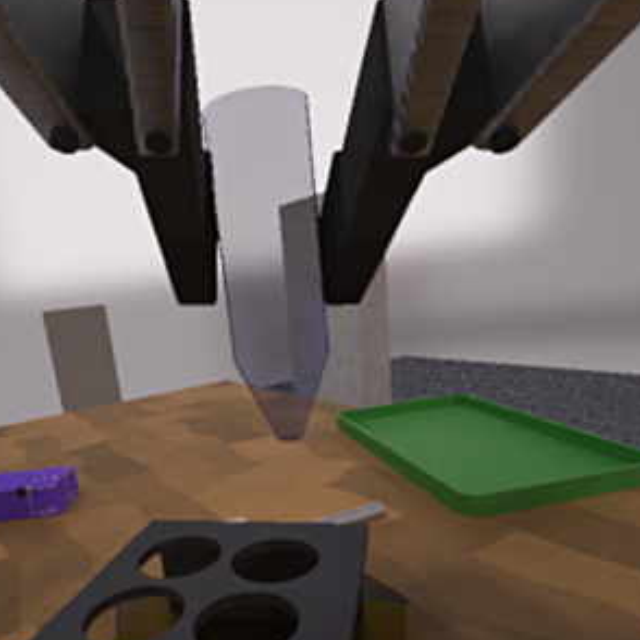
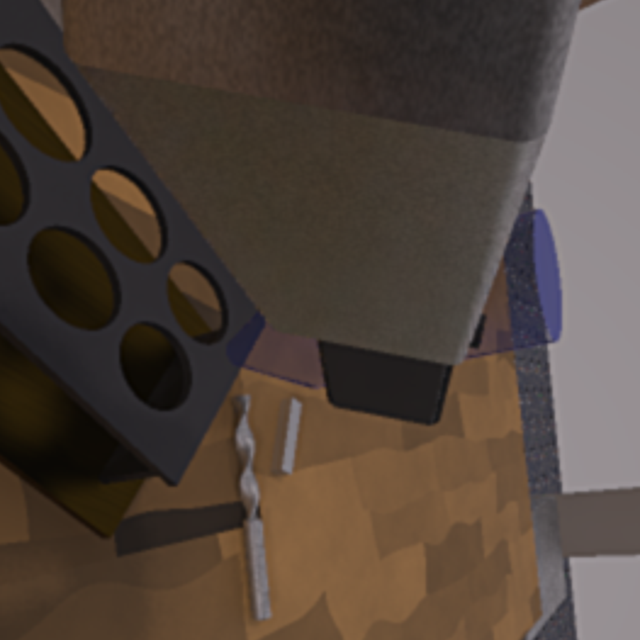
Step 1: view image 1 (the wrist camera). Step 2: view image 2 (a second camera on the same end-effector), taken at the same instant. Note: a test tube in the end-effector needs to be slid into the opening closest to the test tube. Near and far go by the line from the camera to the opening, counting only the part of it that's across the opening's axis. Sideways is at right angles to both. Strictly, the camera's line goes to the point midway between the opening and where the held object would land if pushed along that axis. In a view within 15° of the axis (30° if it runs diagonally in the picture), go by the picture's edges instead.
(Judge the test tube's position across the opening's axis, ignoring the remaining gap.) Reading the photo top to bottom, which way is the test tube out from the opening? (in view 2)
Toward the bottom

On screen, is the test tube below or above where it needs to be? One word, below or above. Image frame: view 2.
below

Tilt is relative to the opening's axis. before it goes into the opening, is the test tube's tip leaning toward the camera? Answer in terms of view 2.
yes

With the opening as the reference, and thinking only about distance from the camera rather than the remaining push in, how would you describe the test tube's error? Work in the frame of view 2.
Closer to the camera than the target

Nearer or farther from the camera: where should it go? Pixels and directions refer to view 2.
farther
